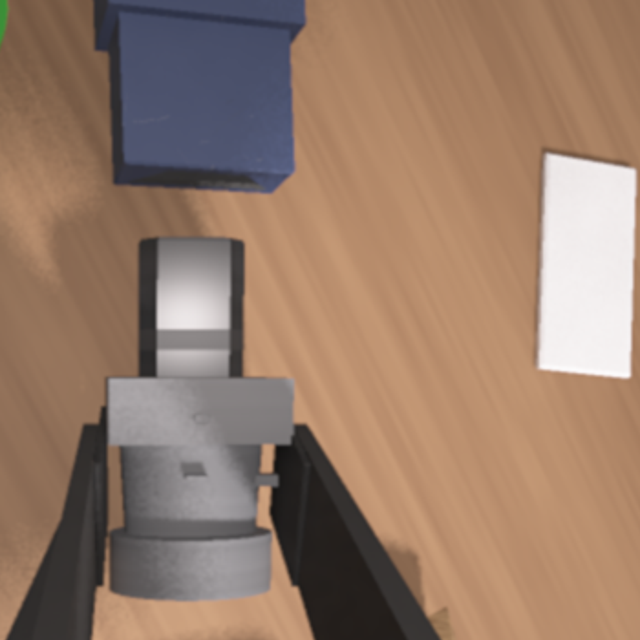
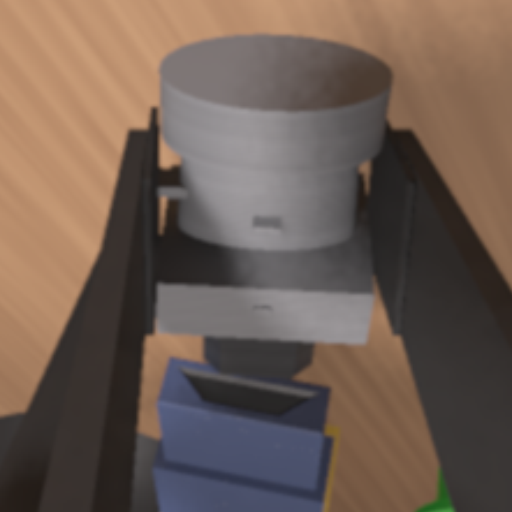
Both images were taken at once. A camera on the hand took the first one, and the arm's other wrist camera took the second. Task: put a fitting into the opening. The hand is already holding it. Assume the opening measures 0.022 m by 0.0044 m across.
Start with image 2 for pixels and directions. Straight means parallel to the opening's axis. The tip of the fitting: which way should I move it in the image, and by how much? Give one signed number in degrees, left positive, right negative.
-2°

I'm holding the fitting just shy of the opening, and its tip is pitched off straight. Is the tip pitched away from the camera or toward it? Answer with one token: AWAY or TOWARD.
TOWARD

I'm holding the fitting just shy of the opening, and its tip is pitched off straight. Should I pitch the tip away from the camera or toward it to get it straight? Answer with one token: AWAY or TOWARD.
AWAY

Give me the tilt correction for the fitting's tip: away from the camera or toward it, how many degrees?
Away from the camera, 9°

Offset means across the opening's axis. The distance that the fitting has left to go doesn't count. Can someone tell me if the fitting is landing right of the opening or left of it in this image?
It's landing right of it.

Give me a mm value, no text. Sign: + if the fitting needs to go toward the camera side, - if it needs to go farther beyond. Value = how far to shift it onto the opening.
-1

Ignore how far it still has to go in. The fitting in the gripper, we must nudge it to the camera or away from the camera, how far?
Away from the camera, 1 mm.

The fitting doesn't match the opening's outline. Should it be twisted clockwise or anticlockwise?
clockwise
